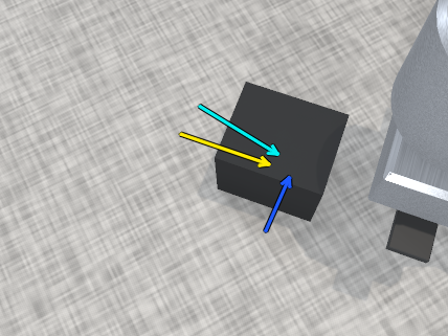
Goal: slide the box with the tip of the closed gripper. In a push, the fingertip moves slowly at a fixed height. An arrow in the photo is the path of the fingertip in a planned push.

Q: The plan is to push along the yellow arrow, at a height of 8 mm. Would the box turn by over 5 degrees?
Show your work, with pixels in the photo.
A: The push goes from (180, 134) to (268, 164).
In the photo, it goes mostly right.
The center of mass is at (279, 154). Projected to the push's height, it's at (276, 166).
The push's line passes through the center of mass.
Pushing right, through the center of mass, slides it with almost no turn.
Answer: No.
